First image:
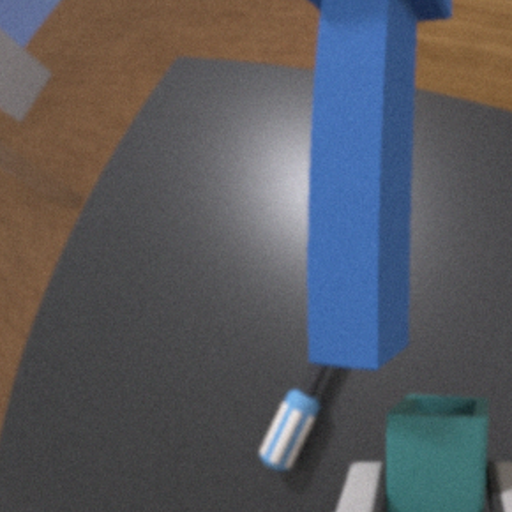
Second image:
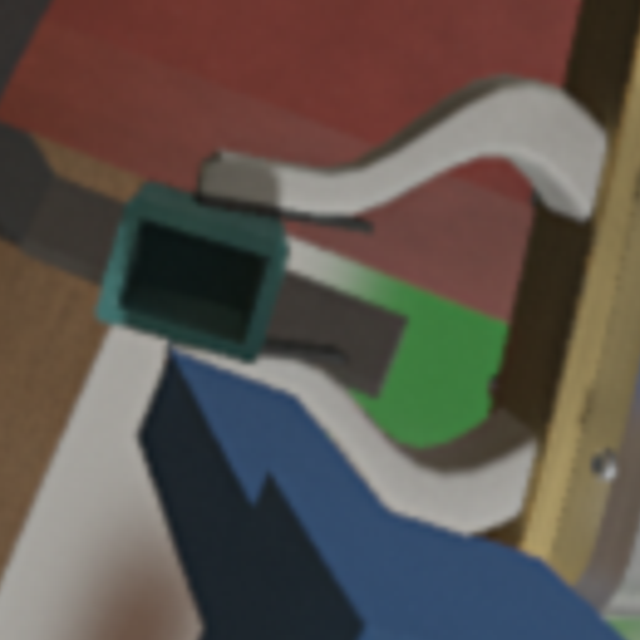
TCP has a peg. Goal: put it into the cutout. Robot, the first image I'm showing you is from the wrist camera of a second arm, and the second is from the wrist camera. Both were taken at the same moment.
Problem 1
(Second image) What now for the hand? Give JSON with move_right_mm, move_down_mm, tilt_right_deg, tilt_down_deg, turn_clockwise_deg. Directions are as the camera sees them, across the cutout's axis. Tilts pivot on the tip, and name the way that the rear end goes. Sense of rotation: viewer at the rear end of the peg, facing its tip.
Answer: {"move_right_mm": -2.7, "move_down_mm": -15.3, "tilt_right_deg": -10, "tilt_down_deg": -2, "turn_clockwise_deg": -6}
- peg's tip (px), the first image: (362, 355)
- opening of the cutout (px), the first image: (442, 405)
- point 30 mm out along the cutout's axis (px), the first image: (446, 247)
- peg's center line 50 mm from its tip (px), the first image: (368, 73)
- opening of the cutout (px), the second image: (192, 282)
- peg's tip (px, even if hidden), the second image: (215, 413)
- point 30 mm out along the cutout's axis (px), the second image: (181, 326)
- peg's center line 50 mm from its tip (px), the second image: (304, 571)
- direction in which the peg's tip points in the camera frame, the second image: [-0.32, -0.17, 0.93]
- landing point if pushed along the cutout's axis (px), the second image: (216, 395)
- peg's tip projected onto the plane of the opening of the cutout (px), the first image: (361, 408)
